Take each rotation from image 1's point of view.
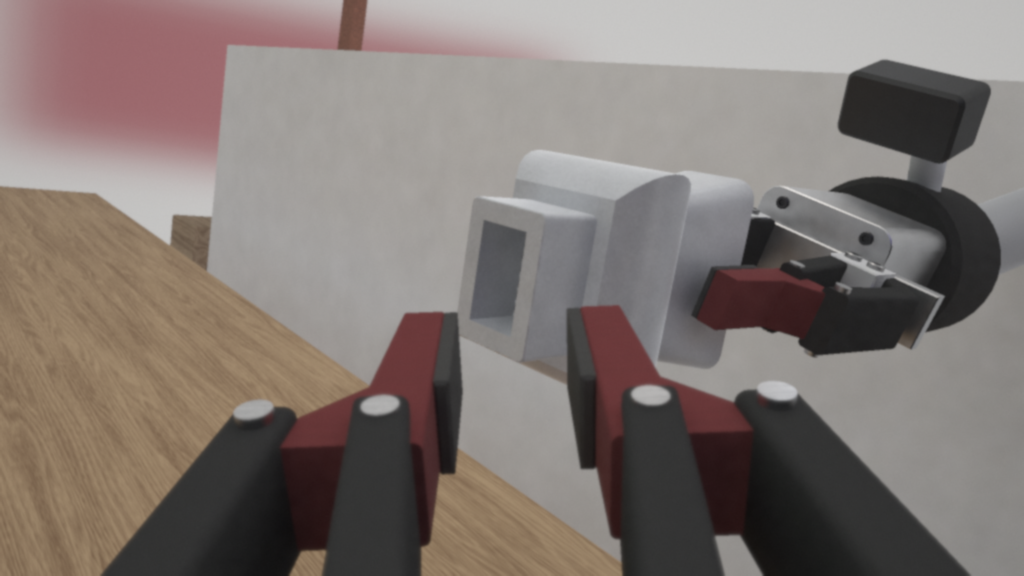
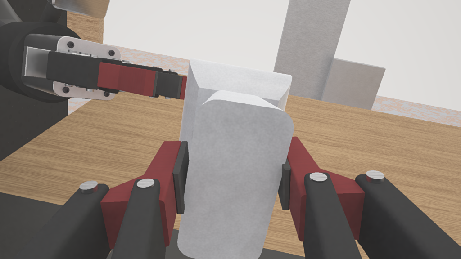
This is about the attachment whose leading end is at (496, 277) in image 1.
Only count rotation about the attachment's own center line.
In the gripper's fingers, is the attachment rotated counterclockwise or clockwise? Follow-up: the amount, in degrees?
Counterclockwise, 12°
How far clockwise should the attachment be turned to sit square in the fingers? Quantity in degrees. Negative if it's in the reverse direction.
+12
